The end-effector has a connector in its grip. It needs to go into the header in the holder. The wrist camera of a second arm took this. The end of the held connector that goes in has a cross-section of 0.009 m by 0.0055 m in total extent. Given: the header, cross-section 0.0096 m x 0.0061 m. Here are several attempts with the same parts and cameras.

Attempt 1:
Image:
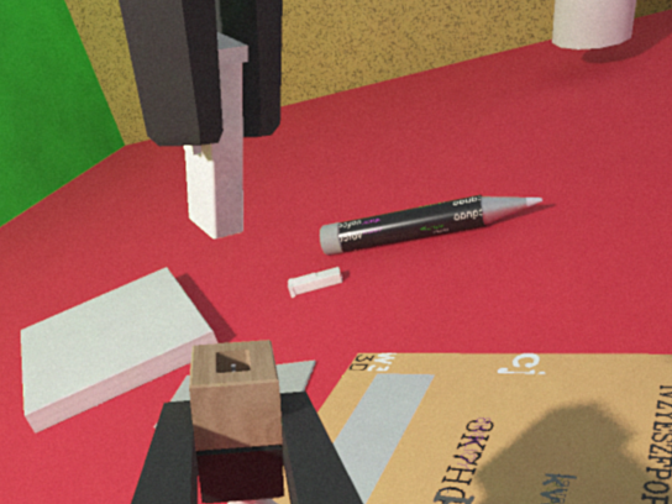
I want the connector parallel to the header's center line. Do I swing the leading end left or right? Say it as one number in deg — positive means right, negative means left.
+3
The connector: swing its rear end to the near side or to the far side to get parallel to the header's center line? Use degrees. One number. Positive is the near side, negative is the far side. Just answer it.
-14
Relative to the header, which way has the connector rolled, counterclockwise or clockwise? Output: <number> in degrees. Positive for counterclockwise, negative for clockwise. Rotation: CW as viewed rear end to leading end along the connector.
+27
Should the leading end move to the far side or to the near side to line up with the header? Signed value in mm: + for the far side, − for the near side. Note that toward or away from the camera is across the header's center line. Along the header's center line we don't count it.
-1.1

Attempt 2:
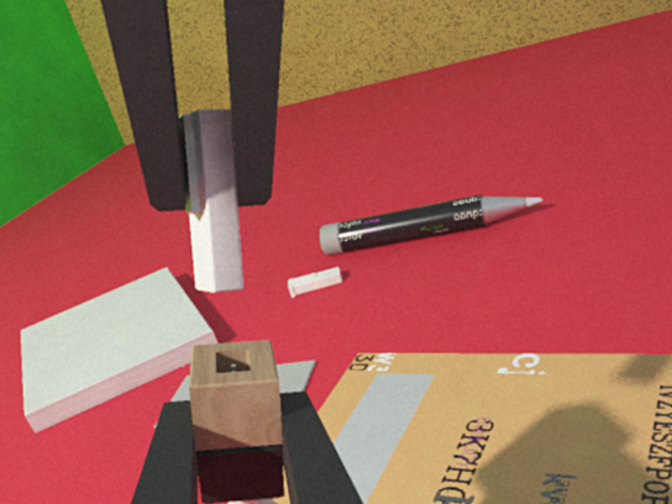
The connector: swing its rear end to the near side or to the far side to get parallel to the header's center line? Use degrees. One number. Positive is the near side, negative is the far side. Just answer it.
+12
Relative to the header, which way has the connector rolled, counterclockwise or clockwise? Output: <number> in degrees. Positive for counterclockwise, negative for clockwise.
+21
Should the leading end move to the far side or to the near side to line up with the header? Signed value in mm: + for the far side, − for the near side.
-0.8

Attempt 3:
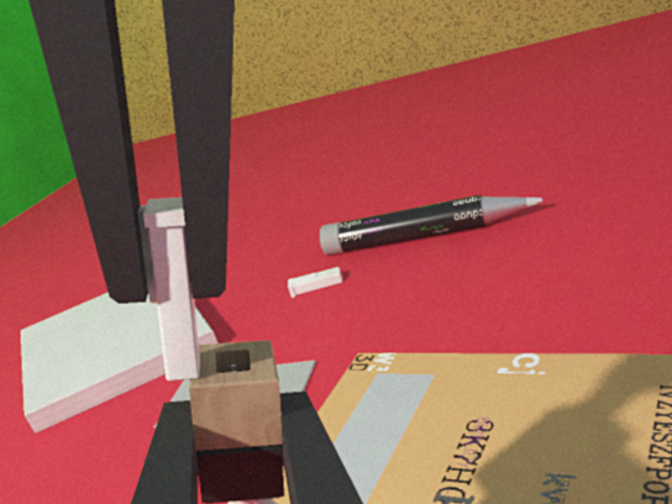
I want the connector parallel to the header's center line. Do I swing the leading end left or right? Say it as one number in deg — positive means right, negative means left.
0
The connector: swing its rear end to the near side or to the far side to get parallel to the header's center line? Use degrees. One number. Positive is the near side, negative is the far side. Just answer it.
-1
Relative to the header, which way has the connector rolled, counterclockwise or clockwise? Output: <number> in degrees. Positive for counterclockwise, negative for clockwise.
0
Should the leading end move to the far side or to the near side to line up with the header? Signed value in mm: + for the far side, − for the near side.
+2.1

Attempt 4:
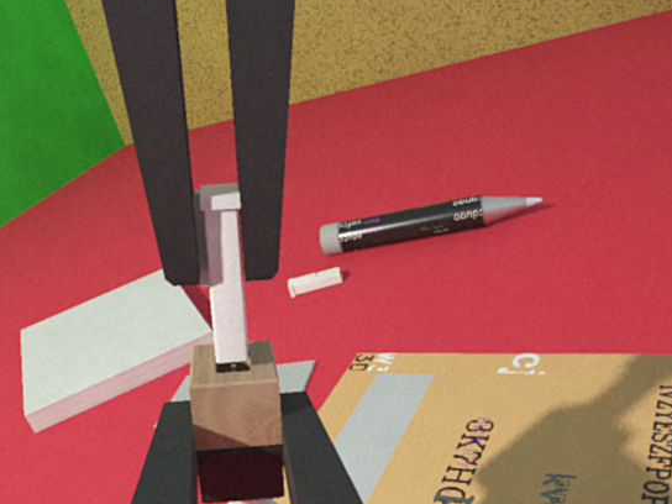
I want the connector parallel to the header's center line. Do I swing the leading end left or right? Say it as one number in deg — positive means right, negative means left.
0
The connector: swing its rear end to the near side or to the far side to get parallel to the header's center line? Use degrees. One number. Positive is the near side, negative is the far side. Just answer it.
0
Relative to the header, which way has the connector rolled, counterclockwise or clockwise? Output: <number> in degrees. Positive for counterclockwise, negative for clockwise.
0
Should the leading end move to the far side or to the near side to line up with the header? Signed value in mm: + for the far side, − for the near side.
0.0

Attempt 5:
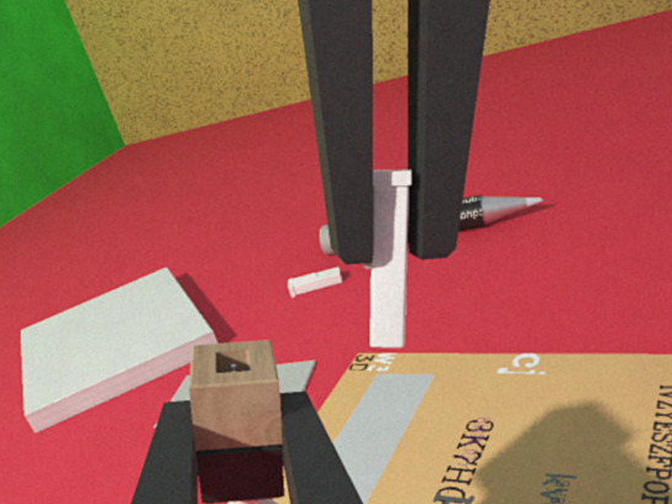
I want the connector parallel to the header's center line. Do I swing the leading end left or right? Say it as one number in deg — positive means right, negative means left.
+1
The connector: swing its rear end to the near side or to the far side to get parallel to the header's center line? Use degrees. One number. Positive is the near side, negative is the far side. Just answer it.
+7
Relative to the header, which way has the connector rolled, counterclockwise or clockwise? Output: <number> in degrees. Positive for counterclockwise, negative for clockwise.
-15
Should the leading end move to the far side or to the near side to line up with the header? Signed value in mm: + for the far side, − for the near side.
+0.6

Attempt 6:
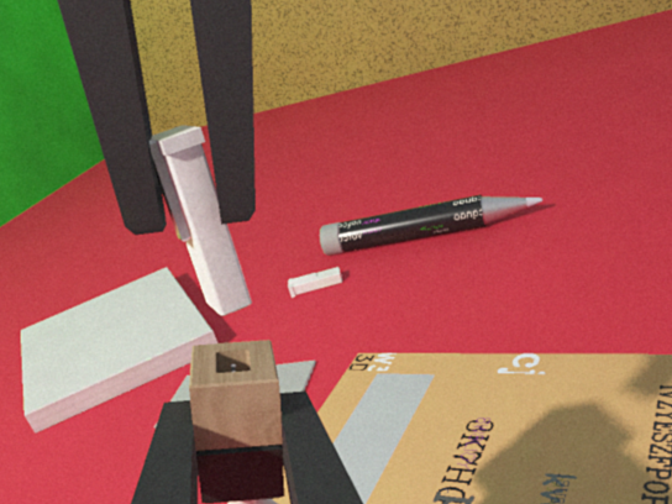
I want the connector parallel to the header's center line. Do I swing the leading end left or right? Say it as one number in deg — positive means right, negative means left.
-13
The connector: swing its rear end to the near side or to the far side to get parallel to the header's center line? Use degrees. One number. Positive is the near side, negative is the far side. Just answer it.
-2
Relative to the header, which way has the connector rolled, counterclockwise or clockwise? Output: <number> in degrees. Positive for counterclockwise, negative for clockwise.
+17
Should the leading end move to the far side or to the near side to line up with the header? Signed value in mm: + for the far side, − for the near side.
+3.0

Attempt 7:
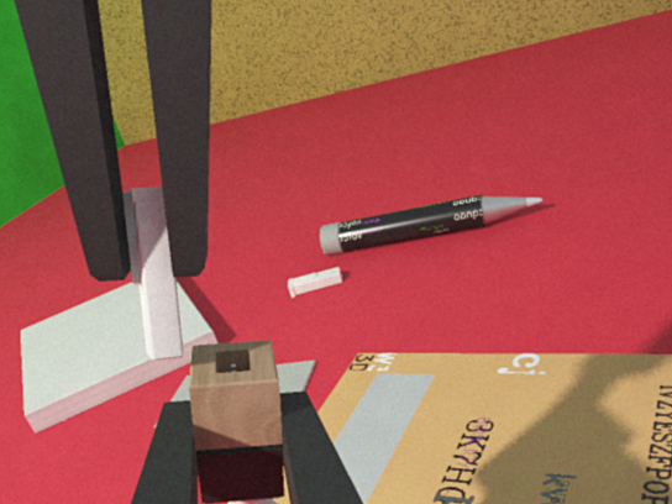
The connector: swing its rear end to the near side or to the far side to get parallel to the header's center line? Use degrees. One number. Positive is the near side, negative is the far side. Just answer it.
+14
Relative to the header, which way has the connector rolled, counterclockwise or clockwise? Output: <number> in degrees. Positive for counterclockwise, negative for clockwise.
+12

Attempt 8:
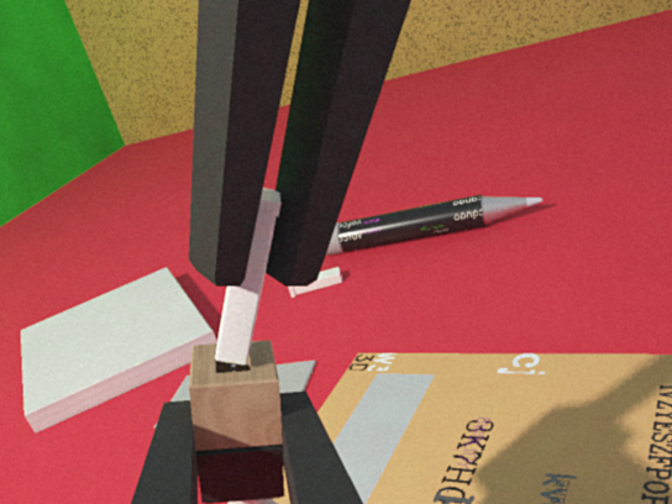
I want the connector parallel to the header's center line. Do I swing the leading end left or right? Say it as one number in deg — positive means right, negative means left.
+14
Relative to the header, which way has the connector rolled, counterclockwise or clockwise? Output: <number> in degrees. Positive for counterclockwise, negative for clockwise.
-4
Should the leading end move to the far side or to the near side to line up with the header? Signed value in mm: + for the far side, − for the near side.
0.0
